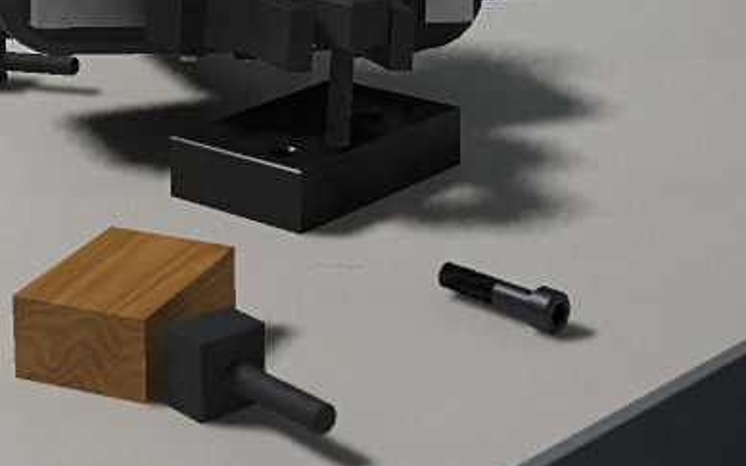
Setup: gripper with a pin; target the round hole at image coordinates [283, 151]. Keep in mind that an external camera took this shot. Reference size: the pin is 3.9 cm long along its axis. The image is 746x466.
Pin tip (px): (336, 147)
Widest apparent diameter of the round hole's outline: 27 px
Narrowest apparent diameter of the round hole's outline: 9 px
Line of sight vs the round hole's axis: 71°
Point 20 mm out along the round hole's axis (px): (282, 74)
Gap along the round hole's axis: 0.4 mm
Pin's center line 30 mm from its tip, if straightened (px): (335, 31)
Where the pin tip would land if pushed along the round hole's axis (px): (336, 148)
